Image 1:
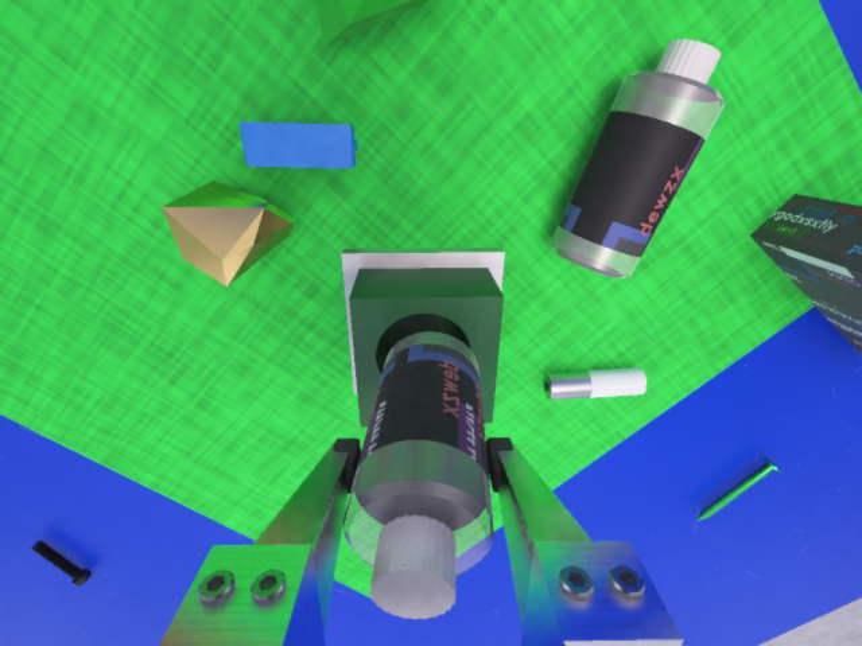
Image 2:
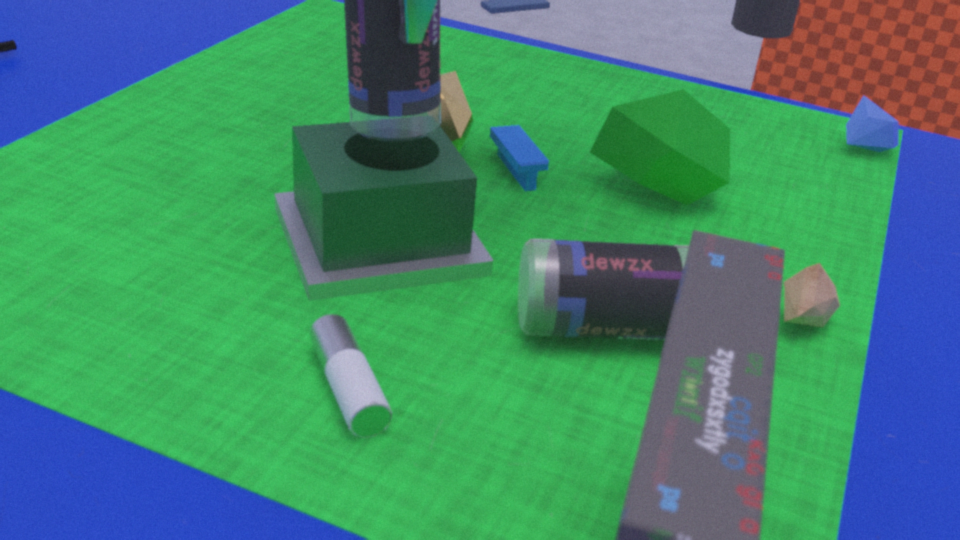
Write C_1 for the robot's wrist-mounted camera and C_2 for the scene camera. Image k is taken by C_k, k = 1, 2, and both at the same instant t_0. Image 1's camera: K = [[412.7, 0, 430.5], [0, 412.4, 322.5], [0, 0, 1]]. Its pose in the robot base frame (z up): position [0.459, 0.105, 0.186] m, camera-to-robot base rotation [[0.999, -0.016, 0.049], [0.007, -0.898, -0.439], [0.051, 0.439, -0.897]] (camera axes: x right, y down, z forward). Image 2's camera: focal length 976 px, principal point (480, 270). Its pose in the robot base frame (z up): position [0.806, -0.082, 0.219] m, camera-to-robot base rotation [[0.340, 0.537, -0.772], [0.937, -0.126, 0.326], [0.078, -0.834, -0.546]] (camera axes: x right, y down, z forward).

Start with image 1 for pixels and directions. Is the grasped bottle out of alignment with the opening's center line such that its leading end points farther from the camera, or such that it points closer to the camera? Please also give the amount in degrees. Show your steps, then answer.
If it were straight, the grasped bottle would be seen about 33° from end-on
It's seen about 34° from end-on
Its rear end leans 34 - 33 = 1° farther from the camera, so its leading end points closer to the camera
Final answer: 1° closer
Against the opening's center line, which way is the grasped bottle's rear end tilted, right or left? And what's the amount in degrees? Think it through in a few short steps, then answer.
Leading end at (431, 370)
50 mm back along its center line: (422, 474)
If it were straight, that would be at (441, 470)
The difference has a component of 18.7 px left
At about 3.69 px/mm, that's 18.7 / 3.69 = 5.1 mm
Its rear end leans asin(5.1 / 50) = 6° that way, so its leading end points right
Final answer: 6° left
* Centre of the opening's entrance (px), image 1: (423, 356)
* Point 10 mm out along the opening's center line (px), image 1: (424, 370)
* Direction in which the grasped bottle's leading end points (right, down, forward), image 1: [0.05, -0.47, 0.88]
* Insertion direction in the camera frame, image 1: [-0.05, -0.44, 0.90]
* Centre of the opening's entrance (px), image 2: (392, 148)
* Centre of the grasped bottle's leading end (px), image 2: (395, 126)
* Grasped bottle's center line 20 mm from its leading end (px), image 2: (394, 77)
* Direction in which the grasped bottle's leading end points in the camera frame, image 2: [-0.01, 0.88, 0.48]
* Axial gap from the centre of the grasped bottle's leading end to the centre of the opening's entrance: 10.8 mm
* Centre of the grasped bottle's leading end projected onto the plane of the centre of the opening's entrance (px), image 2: (394, 151)
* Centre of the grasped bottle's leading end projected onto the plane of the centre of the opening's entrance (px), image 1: (430, 355)
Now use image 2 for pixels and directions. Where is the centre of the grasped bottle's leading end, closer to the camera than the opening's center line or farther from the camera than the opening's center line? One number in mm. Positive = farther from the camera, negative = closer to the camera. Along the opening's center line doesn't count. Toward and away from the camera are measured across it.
-2.3
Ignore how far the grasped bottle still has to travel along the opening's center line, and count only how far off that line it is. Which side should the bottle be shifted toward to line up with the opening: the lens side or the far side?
the far side
